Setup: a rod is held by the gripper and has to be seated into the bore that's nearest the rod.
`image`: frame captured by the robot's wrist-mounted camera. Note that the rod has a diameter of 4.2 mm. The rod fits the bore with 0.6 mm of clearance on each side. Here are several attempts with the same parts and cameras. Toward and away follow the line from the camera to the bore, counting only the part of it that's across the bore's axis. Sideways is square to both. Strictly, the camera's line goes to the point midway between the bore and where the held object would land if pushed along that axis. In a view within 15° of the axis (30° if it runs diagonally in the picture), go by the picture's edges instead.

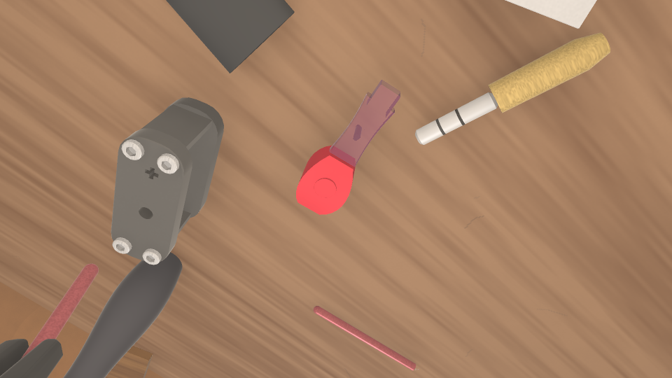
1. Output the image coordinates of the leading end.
(93, 265)

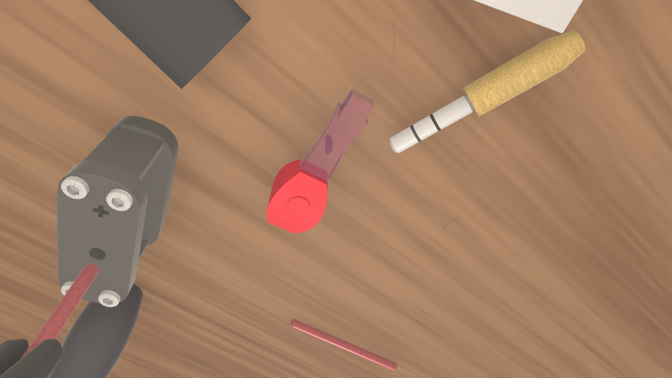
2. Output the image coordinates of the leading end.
(93, 265)

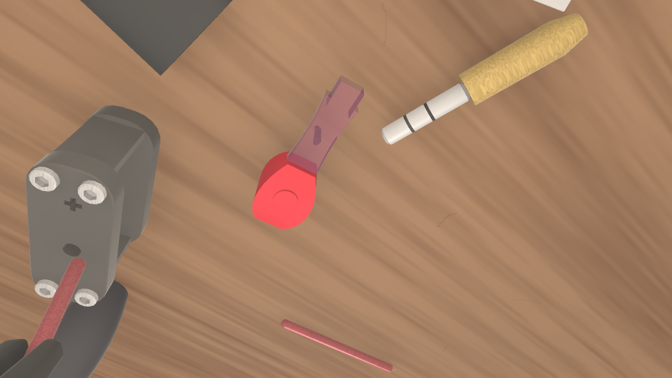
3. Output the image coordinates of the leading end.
(80, 259)

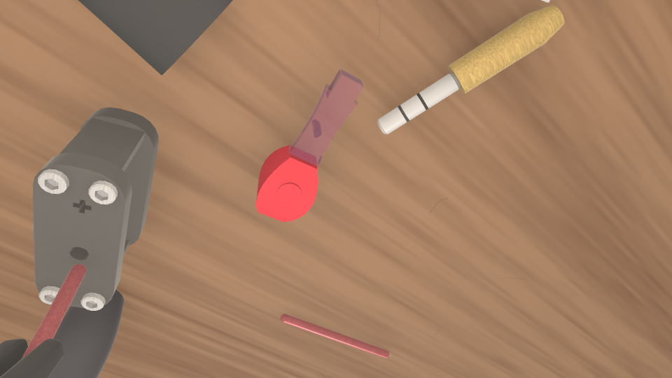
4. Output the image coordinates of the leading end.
(81, 266)

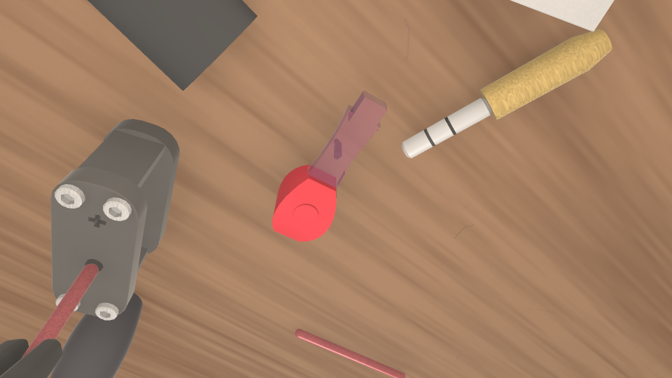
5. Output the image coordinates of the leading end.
(93, 265)

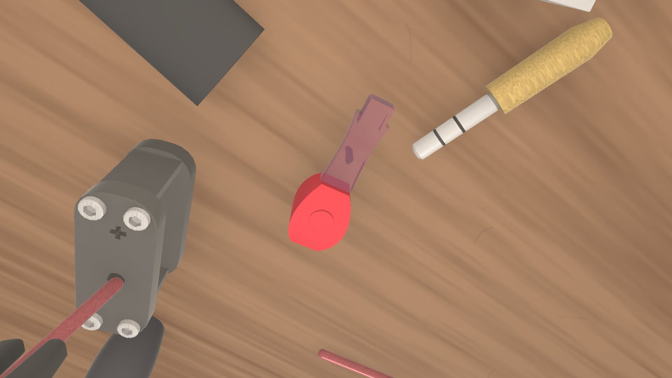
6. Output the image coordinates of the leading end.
(119, 280)

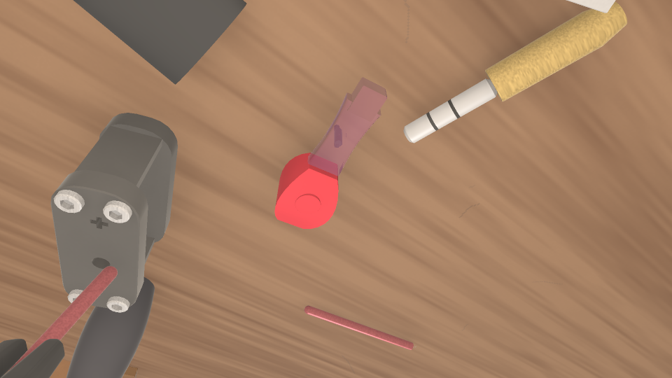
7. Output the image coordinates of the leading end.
(114, 268)
